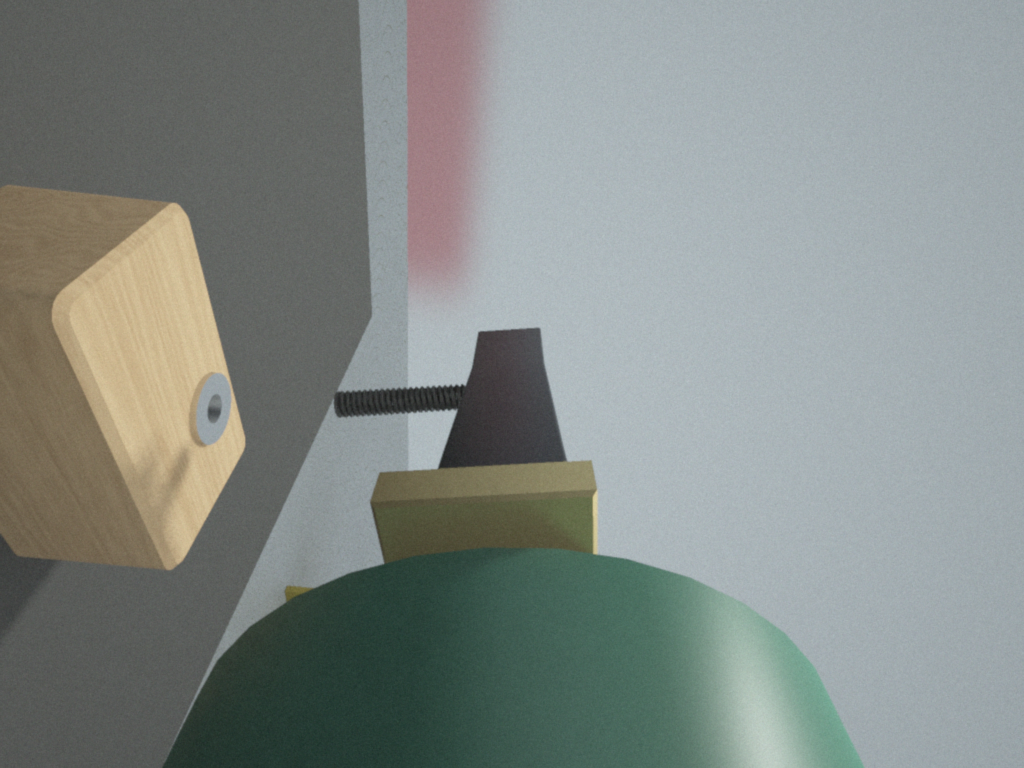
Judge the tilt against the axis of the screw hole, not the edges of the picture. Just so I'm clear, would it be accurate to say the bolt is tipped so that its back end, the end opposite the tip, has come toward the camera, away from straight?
Yes
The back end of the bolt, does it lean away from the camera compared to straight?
No
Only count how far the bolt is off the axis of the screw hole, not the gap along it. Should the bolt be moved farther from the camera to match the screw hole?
Yes
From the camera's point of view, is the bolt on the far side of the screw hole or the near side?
The near side
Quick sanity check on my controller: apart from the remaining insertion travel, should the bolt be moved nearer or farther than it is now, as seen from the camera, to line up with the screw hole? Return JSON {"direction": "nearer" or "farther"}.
{"direction": "farther"}
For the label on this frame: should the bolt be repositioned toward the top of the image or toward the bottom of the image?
Bottom
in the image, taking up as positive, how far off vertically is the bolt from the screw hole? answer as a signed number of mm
+4.8 mm
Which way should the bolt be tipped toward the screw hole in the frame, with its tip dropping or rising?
rising
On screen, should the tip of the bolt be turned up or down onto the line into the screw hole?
up
